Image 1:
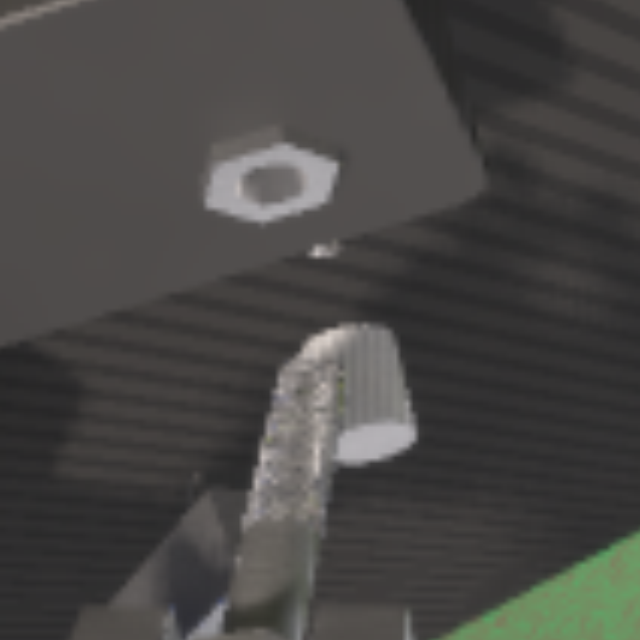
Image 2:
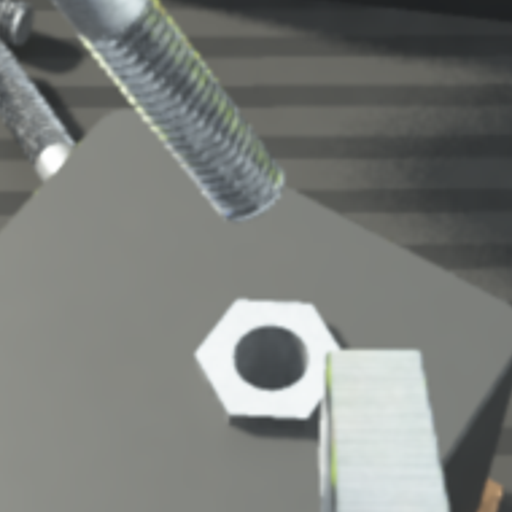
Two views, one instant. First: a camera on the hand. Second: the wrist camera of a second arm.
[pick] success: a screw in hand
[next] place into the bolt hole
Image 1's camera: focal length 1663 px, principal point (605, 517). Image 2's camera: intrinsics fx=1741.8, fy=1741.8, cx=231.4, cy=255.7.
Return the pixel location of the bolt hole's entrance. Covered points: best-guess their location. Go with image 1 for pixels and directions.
(272, 184)
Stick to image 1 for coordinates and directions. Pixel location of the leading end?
(314, 379)
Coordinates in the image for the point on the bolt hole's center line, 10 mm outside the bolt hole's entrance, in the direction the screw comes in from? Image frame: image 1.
(287, 256)
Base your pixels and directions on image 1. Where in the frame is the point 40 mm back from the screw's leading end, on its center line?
(260, 636)
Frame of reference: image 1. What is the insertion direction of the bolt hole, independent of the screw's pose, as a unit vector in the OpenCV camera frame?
[-0.25, -0.92, 0.31]
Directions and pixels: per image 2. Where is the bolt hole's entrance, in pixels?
(271, 357)
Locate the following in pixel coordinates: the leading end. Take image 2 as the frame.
(252, 194)
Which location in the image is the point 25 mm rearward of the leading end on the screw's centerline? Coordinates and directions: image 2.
(123, 24)
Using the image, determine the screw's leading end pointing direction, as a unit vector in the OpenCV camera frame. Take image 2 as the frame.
[0.49, 0.61, 0.62]
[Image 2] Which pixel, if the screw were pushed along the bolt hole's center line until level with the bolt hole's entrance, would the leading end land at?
(249, 337)
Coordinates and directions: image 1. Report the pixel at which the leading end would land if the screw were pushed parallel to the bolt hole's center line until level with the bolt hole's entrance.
(268, 168)
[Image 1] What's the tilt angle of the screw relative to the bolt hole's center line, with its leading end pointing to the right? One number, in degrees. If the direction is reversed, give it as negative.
15
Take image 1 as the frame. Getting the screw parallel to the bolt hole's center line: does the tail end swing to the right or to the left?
Right
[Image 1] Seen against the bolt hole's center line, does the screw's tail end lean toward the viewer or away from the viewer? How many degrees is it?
Toward, 28°
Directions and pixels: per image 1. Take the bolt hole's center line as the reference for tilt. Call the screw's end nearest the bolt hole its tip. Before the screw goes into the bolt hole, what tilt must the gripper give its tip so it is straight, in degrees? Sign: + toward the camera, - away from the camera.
+28°
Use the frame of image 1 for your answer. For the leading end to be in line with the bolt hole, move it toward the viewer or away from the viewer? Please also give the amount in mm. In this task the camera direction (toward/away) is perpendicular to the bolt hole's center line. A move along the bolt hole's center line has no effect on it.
Away, 3.7 mm
